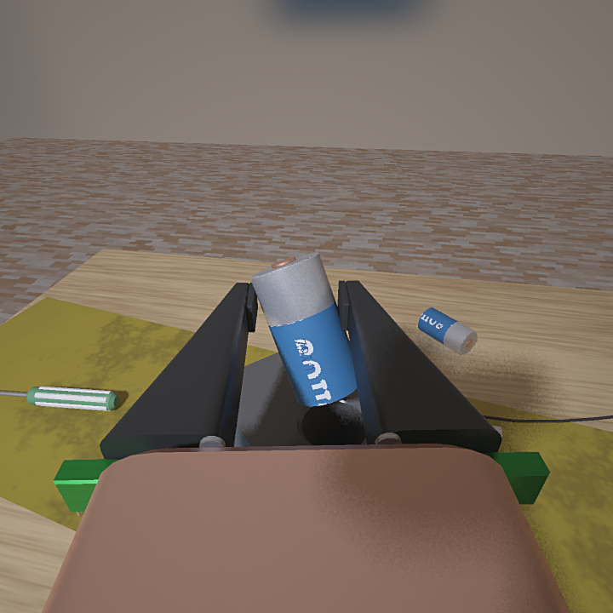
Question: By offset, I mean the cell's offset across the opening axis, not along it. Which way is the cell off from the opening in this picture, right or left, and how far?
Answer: Left, 2.6 mm
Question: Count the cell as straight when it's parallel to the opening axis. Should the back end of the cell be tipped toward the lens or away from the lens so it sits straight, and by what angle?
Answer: Toward the lens, 20°
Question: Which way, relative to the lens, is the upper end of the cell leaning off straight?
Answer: Away from the lens
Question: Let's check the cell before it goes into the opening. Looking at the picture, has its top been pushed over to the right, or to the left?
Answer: Left
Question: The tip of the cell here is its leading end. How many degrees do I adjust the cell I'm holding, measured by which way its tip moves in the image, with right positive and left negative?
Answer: -21°
